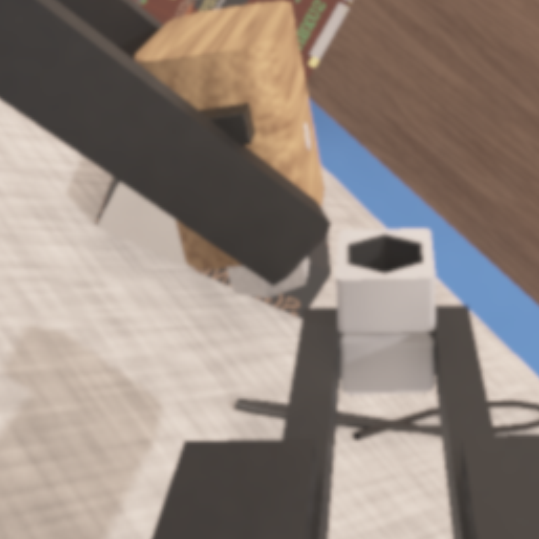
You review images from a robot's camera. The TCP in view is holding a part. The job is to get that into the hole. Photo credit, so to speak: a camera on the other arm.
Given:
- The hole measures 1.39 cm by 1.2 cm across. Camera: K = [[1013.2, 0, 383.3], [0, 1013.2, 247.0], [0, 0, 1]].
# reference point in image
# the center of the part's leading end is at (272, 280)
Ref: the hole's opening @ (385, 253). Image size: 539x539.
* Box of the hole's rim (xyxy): [349, 235, 421, 271]
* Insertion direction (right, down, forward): [0.02, 0.89, 0.46]
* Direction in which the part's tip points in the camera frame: [0.15, 0.91, 0.40]
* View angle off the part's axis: 66°
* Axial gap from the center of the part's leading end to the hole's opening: 10.4 mm
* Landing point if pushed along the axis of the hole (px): (276, 342)
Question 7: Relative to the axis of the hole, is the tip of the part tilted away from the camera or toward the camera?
Toward
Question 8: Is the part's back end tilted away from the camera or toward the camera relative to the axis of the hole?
Away
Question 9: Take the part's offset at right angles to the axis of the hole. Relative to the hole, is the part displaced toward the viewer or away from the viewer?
Toward the viewer
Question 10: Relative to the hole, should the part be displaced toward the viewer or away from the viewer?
Away from the viewer
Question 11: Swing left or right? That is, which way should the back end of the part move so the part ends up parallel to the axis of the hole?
Right
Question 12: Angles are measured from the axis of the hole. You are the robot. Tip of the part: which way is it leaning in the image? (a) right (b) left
a
